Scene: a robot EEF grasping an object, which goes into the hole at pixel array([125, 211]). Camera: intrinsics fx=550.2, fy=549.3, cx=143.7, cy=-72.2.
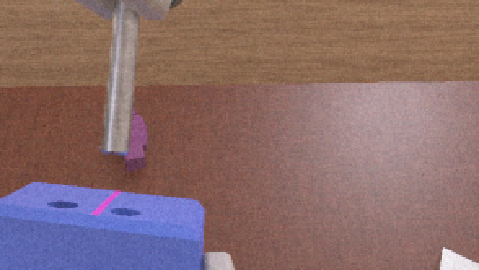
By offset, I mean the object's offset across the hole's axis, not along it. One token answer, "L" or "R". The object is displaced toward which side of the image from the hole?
L

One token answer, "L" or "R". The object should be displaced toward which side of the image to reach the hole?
R

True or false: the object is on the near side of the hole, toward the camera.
True
